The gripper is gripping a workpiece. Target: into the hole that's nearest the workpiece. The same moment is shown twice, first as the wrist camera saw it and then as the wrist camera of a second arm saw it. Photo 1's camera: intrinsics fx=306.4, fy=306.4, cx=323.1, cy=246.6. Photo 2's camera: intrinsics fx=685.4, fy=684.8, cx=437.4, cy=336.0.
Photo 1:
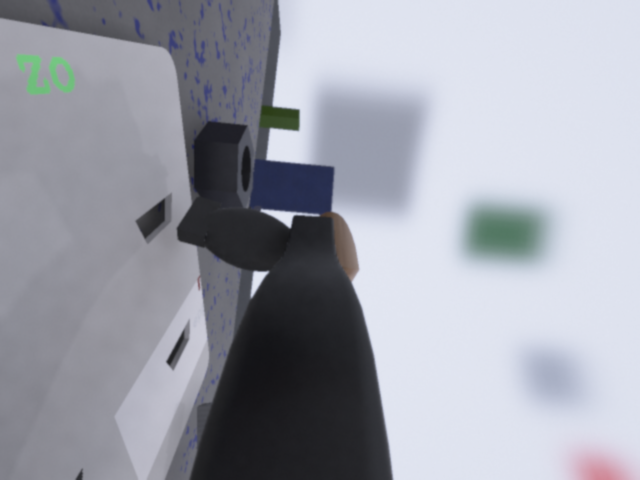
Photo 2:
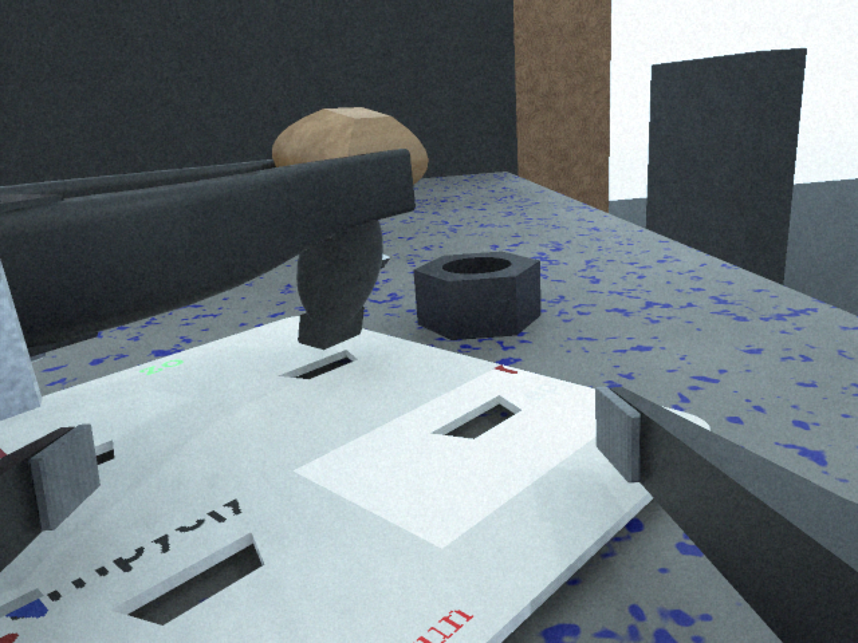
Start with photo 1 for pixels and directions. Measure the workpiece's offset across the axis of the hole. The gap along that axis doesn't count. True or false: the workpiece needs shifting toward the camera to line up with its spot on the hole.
True
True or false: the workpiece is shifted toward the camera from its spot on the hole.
False
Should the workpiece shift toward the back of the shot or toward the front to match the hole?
Toward the front
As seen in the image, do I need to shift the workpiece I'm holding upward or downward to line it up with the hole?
downward
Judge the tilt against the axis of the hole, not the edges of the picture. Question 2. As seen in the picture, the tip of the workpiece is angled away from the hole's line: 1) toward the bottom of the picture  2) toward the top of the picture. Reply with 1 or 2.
2
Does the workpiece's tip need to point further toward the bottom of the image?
Yes
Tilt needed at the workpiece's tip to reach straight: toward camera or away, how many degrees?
Away, 10°
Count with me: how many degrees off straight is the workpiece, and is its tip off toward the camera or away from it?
10 degrees, toward the camera.
